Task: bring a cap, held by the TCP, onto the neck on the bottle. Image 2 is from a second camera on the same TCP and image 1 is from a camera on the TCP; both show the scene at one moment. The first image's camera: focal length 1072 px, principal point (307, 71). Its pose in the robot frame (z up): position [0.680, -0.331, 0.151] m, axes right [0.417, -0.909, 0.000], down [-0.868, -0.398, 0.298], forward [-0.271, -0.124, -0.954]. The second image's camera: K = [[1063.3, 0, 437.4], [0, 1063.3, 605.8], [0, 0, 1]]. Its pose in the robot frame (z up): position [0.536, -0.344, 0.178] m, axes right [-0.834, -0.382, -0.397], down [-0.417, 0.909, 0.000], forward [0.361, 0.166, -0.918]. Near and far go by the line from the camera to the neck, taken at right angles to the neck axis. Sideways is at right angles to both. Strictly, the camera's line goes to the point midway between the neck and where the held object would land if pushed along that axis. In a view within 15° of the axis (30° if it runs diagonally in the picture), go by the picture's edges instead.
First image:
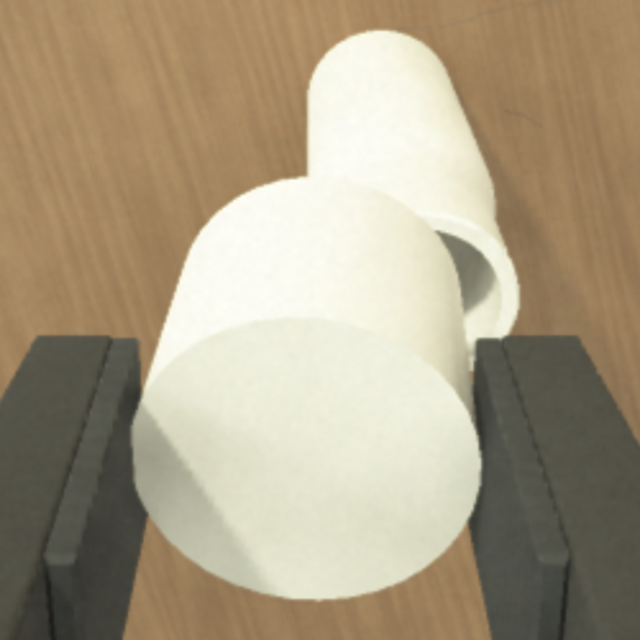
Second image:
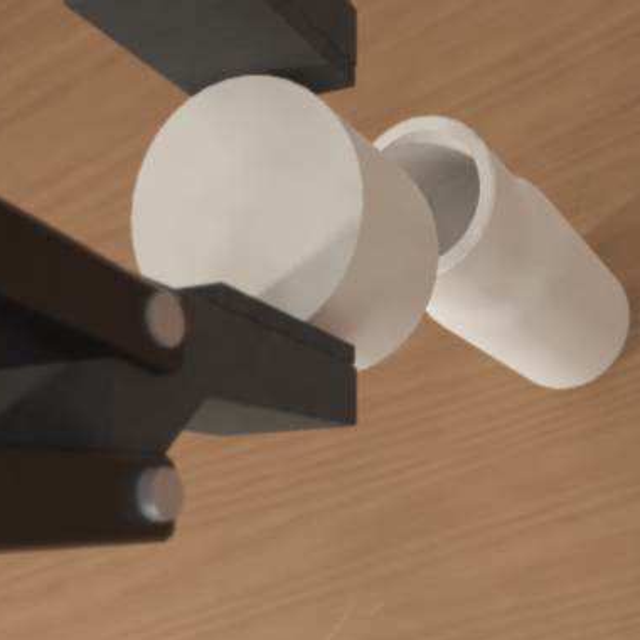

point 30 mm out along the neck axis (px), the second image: (318, 113)
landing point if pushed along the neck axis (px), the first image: (319, 251)
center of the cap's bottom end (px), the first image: (320, 301)
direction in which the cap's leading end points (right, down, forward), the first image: [0.07, -0.36, 0.93]
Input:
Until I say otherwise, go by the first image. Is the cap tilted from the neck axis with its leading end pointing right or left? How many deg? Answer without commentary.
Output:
right, 4°
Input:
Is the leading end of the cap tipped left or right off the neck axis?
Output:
right
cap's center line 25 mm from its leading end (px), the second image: (249, 215)
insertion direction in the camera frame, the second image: [0.40, 0.00, 0.92]
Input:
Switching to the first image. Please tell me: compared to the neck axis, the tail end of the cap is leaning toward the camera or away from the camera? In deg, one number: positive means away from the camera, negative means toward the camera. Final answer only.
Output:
3
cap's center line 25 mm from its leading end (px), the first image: (304, 454)
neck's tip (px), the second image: (417, 197)
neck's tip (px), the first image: (420, 303)
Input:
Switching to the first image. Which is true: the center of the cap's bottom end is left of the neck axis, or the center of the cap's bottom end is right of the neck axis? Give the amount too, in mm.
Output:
left, 11.9 mm
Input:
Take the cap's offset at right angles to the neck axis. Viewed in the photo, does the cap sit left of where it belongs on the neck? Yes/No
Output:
Yes
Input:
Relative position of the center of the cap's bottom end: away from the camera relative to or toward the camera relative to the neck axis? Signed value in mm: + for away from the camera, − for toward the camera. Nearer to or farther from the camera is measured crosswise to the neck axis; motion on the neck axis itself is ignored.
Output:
-8.7
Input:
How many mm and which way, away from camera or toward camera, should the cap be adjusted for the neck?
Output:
8.7 mm away from the camera.
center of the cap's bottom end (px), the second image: (336, 263)
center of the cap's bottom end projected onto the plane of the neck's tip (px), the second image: (375, 287)
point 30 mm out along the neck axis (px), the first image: (450, 455)
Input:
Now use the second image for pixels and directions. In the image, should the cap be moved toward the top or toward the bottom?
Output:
Top
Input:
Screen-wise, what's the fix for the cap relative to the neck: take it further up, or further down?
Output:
Take it further up on the screen.
